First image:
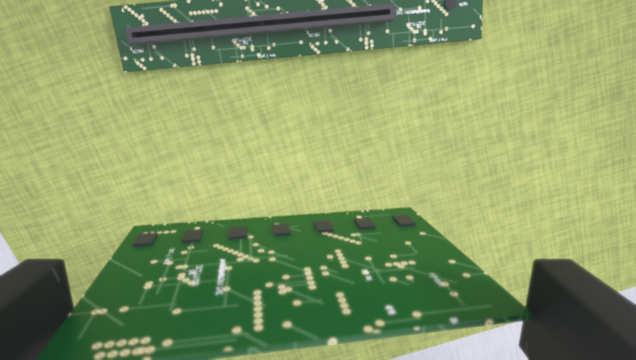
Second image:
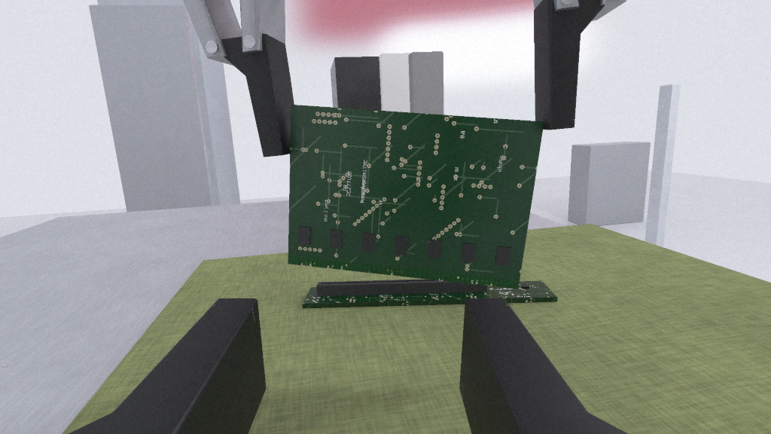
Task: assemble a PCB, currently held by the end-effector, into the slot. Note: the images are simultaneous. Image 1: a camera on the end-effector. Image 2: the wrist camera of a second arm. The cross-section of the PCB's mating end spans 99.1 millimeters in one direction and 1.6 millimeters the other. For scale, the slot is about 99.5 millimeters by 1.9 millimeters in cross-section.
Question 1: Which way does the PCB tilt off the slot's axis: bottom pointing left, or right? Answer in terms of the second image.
Left
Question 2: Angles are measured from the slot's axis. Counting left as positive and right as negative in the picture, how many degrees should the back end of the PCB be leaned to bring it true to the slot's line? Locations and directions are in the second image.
7°
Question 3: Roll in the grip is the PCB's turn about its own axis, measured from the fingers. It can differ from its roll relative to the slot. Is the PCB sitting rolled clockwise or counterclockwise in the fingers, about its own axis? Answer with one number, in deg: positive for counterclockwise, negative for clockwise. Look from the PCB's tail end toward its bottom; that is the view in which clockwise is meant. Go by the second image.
0
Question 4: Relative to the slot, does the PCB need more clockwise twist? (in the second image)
No.
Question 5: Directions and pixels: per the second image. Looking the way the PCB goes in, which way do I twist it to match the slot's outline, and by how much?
Counterclockwise, 5°
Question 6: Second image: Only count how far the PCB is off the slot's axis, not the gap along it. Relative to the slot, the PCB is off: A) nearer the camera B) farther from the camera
A
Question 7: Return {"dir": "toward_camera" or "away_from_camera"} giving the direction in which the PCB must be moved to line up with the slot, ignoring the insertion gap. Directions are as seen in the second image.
{"dir": "away_from_camera"}
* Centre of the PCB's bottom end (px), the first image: [279, 217]
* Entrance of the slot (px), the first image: [262, 23]
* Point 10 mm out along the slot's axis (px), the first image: [259, 20]
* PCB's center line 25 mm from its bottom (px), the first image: [286, 248]
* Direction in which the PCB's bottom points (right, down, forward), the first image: [-0.17, -0.27, 0.95]
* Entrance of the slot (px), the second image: [400, 281]
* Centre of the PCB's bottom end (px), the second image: [399, 275]
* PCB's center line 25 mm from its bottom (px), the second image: [404, 219]
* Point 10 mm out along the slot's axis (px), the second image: [400, 265]
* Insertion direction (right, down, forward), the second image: [0.05, 0.98, 0.21]
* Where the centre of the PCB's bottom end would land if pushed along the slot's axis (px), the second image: [402, 338]
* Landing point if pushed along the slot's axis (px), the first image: [282, 192]
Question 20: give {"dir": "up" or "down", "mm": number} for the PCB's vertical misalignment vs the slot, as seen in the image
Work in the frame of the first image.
{"dir": "down", "mm": 68.3}
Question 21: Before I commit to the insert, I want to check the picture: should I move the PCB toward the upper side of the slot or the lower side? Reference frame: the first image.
Move it toward the upper side in the picture.
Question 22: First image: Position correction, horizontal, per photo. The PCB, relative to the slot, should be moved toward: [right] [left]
Left
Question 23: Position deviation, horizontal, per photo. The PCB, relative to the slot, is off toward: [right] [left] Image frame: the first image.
Right
